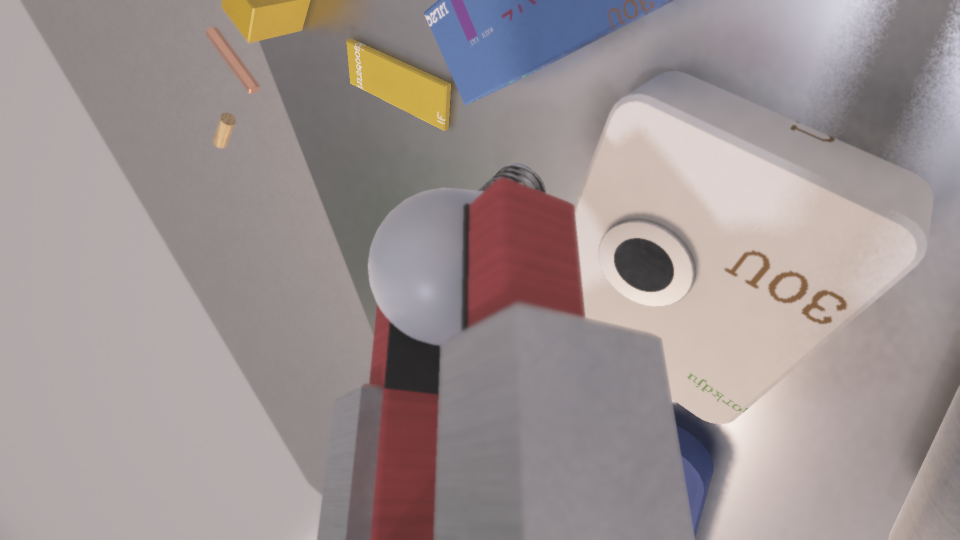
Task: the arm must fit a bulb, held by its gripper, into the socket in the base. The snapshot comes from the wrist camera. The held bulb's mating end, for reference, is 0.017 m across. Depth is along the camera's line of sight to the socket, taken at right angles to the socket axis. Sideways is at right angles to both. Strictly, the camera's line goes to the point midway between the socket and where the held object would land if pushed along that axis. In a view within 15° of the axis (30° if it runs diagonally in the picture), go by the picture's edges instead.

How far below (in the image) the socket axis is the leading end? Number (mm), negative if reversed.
-39.8

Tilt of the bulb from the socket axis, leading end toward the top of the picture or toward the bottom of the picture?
Up

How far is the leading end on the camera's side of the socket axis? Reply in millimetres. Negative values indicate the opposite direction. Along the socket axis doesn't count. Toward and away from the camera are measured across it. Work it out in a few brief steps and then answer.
Leading end at [521, 187], socket at [642, 265]
Gap along the axis ≈ 4.3 mm
Pushed straight in, it lands at [529, 182]
Its miss has a component of 26.5 px further from the camera
Scale that way ≈ 2.69 px/mm
Offset = 26.5 / 2.69 = 9.9 mm
Answer: -9.9
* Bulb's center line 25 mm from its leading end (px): [478, 234]
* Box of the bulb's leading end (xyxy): [499, 164, 545, 209]
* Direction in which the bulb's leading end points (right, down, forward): [0.52, -0.60, 0.61]
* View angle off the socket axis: 39°
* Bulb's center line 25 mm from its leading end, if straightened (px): [467, 225]
